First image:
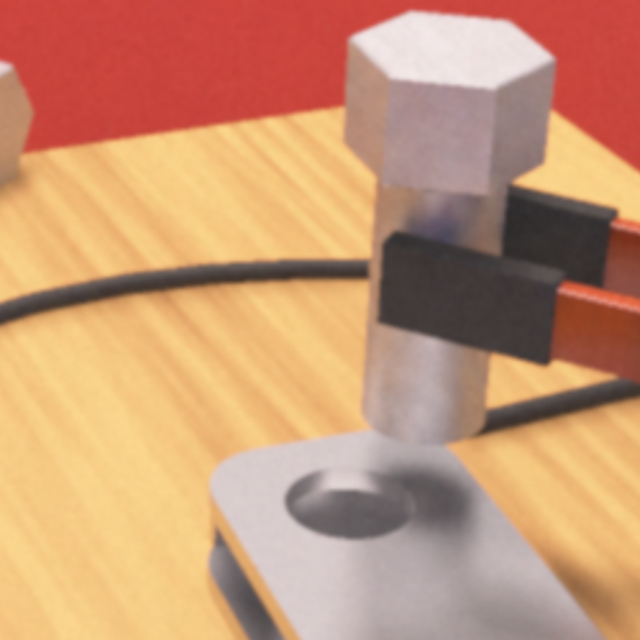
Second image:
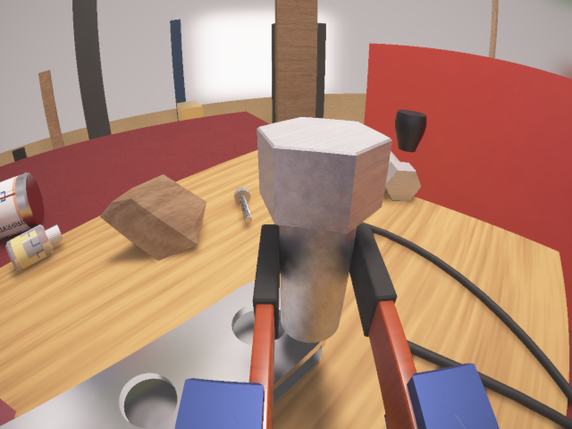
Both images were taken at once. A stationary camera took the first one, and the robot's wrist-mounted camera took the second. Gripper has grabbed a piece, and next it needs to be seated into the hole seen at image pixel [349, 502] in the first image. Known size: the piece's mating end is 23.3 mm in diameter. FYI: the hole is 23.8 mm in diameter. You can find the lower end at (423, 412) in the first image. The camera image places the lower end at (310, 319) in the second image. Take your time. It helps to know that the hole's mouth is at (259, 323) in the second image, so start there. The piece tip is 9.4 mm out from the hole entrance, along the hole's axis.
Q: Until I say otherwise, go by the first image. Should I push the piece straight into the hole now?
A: Not yet. Shift the piece 12 mm left and 18 mm closer to the camera. Then guide it straight in.
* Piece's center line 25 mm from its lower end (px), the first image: (432, 294)
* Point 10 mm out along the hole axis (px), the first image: (352, 455)
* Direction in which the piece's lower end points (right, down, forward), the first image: [-0.06, 0.90, 0.44]
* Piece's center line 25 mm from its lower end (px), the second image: (314, 273)
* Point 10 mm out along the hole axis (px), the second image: (257, 308)
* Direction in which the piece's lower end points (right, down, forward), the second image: [0.00, 0.86, 0.52]
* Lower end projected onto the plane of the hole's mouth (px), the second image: (308, 332)
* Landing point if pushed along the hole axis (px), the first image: (419, 455)
